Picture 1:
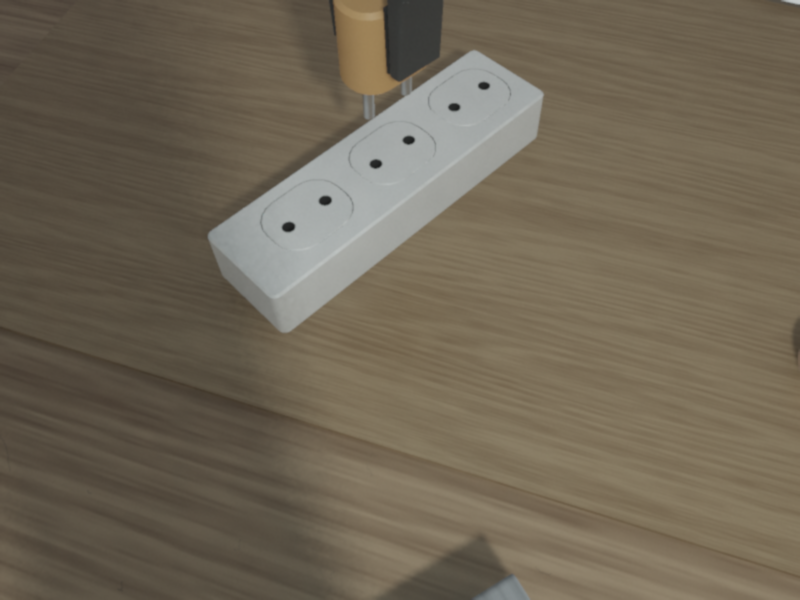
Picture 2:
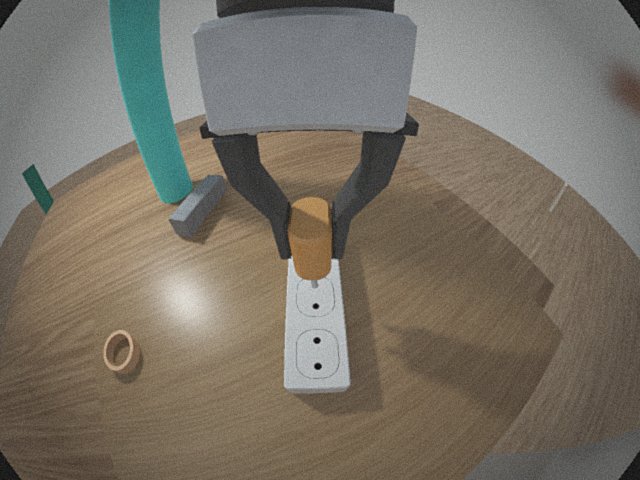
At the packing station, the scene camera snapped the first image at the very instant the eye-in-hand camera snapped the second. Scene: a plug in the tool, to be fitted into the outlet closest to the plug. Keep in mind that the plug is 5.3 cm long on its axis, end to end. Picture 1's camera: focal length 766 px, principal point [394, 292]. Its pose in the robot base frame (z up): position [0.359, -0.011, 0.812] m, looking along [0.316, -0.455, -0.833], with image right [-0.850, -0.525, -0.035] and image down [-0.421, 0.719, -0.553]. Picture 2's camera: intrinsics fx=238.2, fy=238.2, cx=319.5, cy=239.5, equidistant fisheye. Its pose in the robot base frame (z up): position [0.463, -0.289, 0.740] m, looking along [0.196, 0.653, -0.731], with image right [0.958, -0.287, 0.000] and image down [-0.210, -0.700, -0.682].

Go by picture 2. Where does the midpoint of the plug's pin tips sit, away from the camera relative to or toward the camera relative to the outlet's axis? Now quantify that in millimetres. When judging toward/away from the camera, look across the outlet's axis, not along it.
Away, 1.2 mm
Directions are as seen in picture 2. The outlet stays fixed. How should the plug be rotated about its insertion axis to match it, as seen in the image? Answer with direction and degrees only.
counterclockwise 2 degrees
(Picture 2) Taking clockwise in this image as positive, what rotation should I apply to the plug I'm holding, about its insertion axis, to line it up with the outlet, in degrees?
-2°
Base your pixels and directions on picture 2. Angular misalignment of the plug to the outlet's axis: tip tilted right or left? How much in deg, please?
Right, 2 degrees
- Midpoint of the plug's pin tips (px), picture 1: [387, 104]
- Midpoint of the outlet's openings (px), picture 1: [392, 151]
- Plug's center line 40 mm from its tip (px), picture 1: [385, 17]
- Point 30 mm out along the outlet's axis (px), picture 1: [389, 96]
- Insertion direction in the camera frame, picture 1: [0.04, 0.55, 0.83]
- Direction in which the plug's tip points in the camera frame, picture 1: [0.01, 0.53, 0.85]
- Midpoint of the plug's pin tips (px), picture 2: [314, 274]
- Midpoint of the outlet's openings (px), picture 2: [315, 295]
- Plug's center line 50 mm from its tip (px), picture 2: [310, 220]
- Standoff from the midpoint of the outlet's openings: 27.1 mm
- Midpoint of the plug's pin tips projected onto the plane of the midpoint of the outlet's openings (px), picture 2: [315, 294]
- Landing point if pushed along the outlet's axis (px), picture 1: [390, 153]
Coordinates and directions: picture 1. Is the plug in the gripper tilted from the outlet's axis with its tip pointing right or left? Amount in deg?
Left, 1 degree
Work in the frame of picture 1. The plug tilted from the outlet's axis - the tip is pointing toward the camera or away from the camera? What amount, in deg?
Away, 1 degree
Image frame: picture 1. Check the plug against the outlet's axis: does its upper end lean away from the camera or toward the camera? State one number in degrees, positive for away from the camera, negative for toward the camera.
-1
